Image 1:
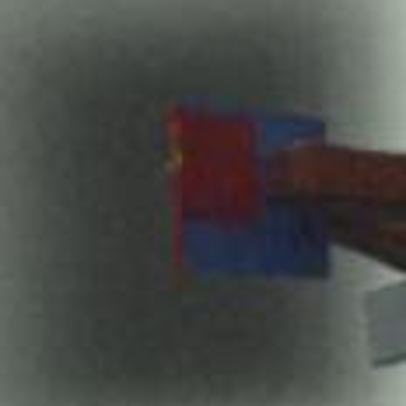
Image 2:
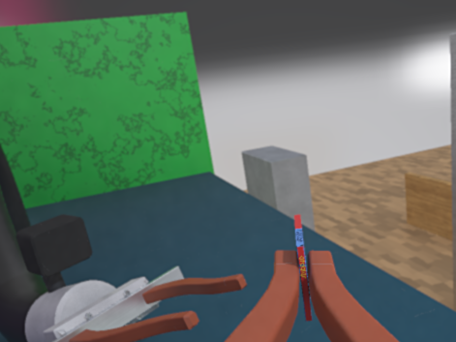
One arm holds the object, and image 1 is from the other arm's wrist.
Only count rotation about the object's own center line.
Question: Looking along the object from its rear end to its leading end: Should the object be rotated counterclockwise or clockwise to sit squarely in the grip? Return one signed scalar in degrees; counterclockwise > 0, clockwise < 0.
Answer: -8
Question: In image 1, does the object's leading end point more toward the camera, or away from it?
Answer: toward
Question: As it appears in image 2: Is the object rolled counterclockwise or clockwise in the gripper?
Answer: counterclockwise
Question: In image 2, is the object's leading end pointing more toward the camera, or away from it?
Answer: away
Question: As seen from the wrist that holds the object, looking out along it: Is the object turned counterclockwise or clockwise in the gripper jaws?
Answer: counterclockwise
